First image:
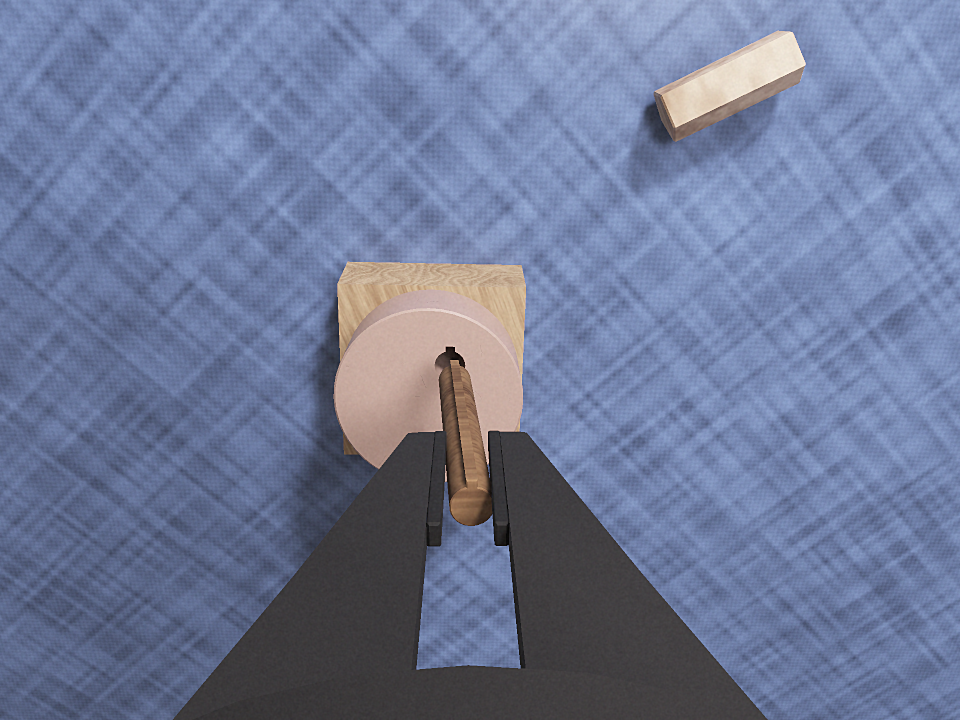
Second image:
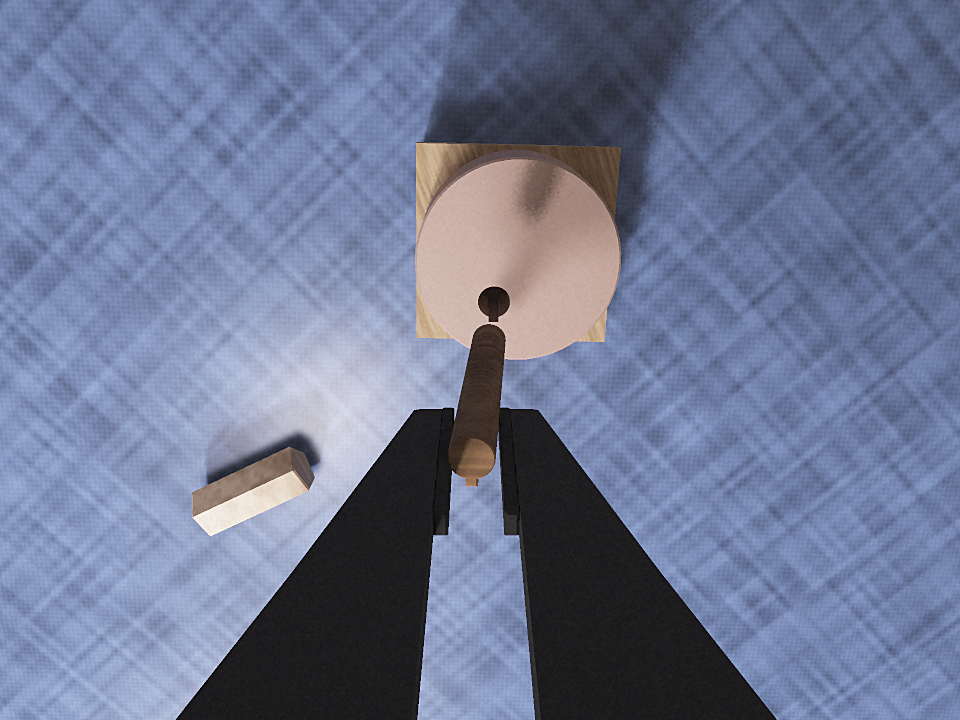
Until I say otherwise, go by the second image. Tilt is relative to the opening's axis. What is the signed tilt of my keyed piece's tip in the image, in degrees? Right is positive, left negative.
4°
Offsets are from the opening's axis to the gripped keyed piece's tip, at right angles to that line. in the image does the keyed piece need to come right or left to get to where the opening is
right
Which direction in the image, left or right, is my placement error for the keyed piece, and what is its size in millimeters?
Left, 1.9 mm
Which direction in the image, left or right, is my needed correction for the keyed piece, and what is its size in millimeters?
Right, 1.9 mm
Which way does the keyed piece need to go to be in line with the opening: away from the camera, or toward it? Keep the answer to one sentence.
It needs to go toward the camera.
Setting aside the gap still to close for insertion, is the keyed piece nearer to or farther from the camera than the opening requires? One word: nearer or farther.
farther
